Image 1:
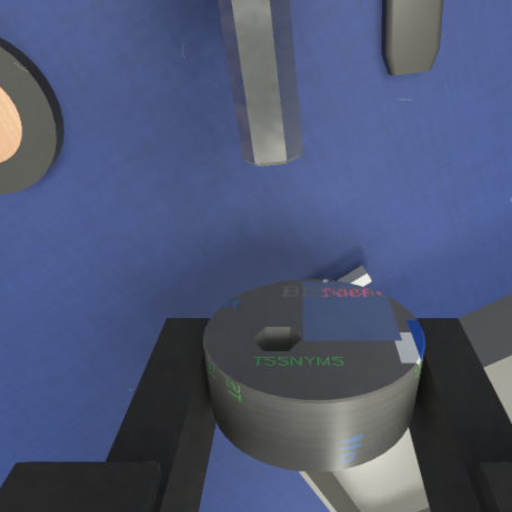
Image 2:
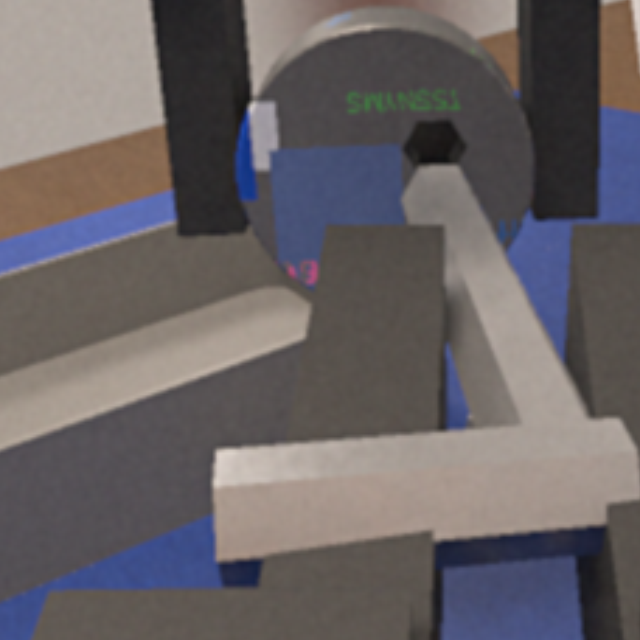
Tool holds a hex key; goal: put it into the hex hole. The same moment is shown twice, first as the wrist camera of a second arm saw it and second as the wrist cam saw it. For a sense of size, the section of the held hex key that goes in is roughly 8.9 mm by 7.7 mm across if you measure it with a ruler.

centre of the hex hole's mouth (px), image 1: x=277, y=338
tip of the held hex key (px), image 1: x=273, y=159
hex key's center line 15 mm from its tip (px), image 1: x=258, y=38
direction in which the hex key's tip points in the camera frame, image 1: [0.10, 0.84, 0.54]
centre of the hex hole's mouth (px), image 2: x=434, y=147
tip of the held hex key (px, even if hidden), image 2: x=438, y=196
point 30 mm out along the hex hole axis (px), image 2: x=441, y=213
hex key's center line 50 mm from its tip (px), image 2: x=520, y=391
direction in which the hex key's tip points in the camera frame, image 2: [-0.16, -0.36, 0.92]
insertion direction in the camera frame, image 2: [-0.07, -0.36, 0.93]
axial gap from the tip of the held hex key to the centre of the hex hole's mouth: 34 mm
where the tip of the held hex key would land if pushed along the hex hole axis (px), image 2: x=430, y=123
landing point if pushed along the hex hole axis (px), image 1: x=278, y=349

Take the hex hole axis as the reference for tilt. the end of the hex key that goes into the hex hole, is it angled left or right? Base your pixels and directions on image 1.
right

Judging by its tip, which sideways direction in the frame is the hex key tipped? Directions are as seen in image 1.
Right

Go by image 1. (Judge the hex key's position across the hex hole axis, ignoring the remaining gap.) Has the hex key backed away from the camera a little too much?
No

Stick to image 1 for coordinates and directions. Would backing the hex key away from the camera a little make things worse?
No

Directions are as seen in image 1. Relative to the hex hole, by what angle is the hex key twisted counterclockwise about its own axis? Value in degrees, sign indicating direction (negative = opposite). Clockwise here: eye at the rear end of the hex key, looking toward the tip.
-1

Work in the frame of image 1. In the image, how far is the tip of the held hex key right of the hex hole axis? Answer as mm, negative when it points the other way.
0
